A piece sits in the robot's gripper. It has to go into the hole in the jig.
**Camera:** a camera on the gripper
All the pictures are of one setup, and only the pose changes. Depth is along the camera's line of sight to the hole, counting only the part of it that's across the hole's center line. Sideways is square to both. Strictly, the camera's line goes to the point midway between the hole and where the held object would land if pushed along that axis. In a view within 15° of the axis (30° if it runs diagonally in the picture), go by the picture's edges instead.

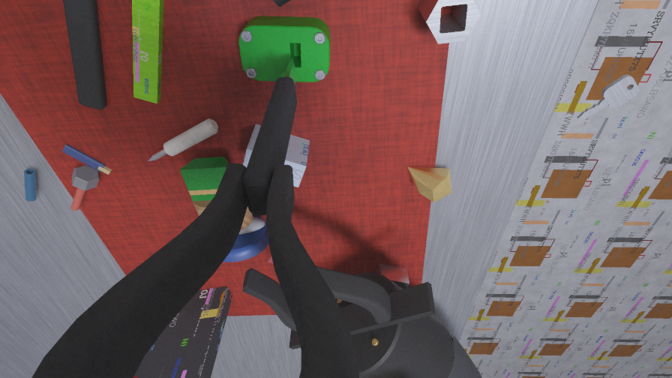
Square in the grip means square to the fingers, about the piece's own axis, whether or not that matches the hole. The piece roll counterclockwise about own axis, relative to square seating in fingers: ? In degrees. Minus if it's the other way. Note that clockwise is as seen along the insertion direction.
5.3
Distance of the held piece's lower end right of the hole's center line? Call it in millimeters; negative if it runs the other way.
1
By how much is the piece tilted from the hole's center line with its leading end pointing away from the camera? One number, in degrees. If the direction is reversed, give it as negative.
0.0
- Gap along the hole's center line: 12 mm

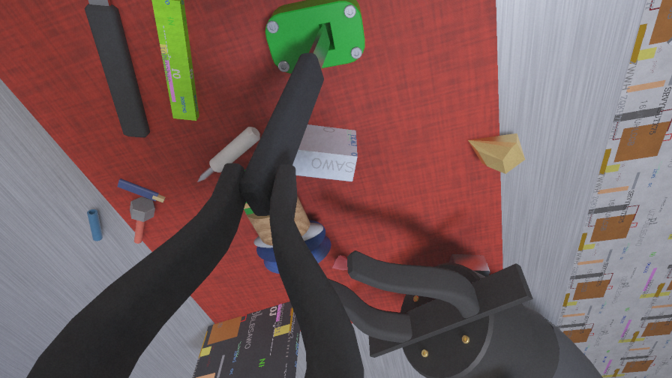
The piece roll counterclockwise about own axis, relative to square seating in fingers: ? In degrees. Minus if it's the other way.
15.7
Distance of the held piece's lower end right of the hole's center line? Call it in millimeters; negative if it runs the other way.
0
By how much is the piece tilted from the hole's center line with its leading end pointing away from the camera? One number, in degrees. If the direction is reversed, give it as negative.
-13.1
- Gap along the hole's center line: 5 mm

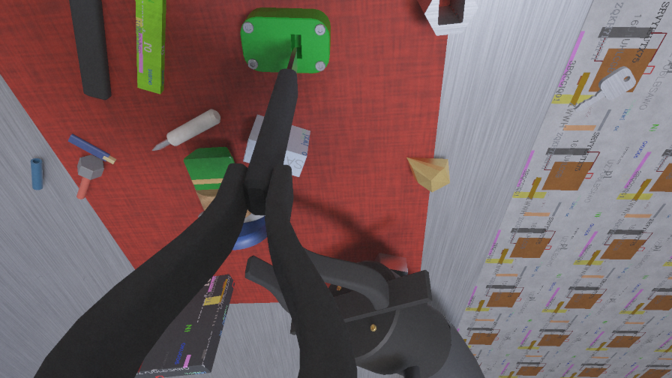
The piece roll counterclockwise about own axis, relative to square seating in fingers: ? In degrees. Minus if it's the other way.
0.0
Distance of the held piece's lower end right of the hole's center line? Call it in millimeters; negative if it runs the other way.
1
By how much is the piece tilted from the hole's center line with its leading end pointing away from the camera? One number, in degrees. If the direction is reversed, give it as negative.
-2.3
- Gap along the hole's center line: 19 mm

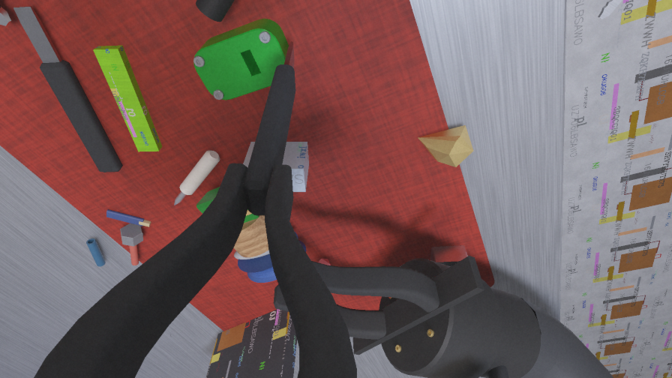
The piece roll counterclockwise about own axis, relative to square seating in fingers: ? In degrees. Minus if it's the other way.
0.0
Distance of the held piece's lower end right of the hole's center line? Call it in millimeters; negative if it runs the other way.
18
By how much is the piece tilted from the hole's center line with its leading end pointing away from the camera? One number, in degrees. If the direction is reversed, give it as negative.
-4.7
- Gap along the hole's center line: 4 mm

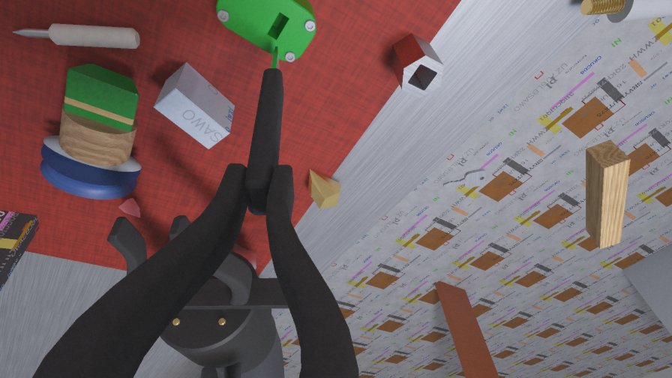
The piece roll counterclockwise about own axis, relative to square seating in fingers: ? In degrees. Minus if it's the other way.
-0.2
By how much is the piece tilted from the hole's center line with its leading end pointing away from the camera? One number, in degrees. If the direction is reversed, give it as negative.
0.7
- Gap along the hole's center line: 12 mm

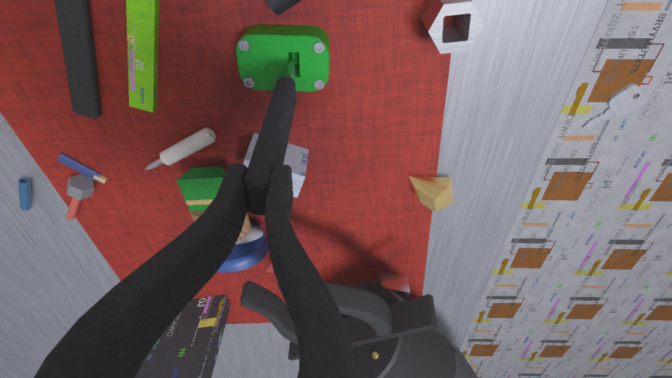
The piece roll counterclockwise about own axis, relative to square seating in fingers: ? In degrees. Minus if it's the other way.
0.0
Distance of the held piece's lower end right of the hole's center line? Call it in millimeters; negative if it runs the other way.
0
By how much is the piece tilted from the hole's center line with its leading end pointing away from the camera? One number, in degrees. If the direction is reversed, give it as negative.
0.0
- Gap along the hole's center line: 3 mm
